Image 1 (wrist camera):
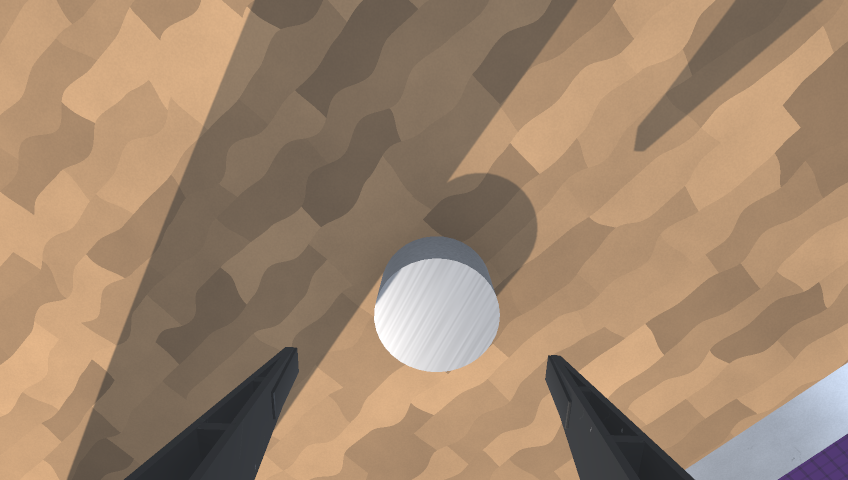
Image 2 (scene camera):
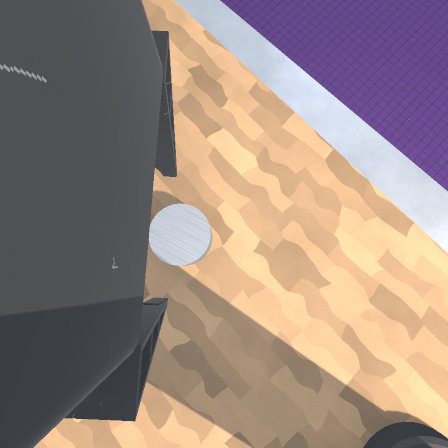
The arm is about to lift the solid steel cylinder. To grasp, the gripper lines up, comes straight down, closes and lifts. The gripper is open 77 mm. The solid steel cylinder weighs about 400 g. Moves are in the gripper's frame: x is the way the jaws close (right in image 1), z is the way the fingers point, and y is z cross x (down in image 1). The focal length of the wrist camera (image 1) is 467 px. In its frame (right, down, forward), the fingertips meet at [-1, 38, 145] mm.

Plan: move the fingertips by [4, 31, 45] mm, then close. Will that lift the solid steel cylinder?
No.

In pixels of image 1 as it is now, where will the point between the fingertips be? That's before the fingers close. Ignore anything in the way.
[431, 368]

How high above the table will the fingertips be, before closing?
19 mm
